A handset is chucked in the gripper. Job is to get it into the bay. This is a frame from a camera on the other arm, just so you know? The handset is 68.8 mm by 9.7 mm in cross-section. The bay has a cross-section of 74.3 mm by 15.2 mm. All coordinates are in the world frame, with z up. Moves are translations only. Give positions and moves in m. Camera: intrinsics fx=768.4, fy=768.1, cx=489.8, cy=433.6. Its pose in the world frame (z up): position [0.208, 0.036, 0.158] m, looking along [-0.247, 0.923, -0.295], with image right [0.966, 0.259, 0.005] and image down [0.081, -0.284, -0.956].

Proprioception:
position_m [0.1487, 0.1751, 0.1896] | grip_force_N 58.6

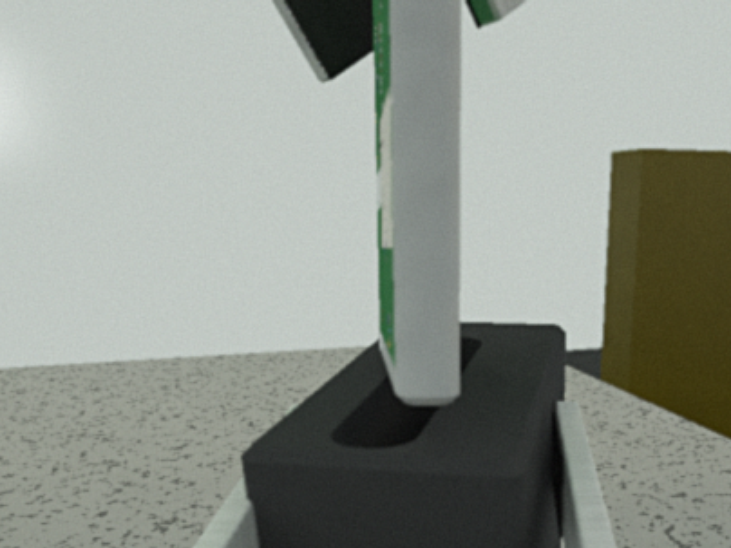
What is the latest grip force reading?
58.6 N
